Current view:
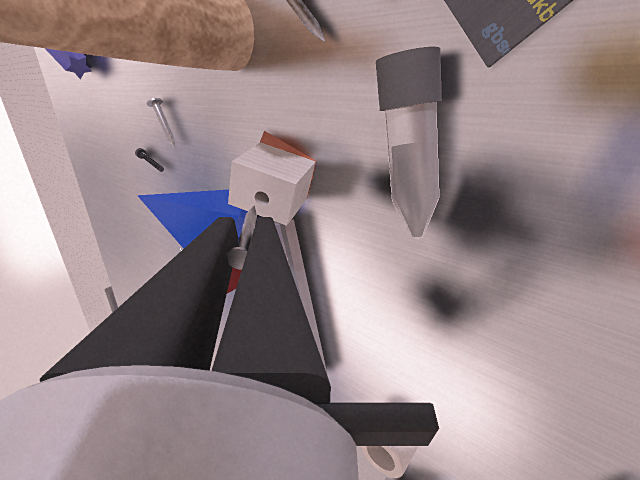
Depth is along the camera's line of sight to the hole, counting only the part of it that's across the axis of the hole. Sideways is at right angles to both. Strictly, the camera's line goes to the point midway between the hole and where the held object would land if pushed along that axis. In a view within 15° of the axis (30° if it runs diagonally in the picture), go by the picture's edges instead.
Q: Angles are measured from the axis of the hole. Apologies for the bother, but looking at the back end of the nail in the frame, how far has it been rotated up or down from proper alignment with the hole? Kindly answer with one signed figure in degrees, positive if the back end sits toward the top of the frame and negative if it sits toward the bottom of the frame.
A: -17°

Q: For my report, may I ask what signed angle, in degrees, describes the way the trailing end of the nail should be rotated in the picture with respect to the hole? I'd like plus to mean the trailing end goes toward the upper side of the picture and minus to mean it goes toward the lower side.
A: +17°

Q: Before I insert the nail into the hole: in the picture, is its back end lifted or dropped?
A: Dropped

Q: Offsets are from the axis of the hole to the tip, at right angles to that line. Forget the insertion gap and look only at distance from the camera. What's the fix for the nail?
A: Move it toward the camera.

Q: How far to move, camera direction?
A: 3.5 mm toward the camera.

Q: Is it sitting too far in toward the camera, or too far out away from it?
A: Too far out away from it

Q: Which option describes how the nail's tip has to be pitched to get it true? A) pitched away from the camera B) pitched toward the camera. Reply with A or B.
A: B

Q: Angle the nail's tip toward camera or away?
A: toward
